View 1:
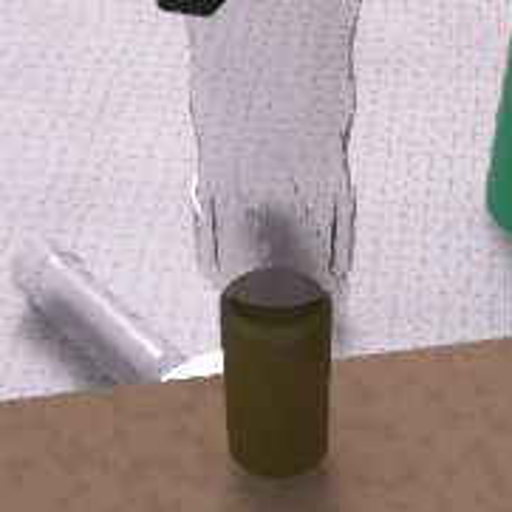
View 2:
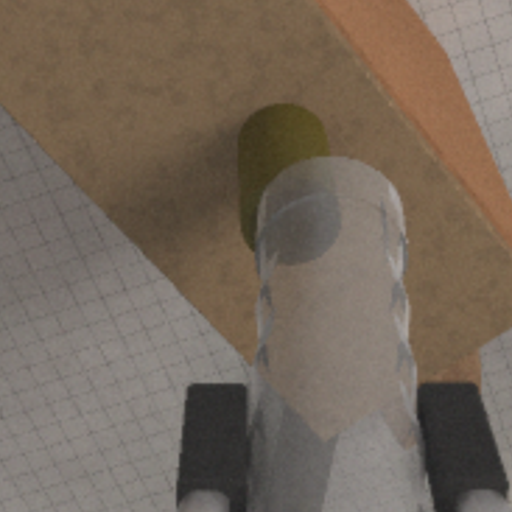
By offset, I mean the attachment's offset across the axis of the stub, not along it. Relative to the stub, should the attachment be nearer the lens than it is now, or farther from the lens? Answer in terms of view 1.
Nearer
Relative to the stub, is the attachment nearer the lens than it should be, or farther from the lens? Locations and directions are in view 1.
Farther
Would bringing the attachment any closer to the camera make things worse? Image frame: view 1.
No
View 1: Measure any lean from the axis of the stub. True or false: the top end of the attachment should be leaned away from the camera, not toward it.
True
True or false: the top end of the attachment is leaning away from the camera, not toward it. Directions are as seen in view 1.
False
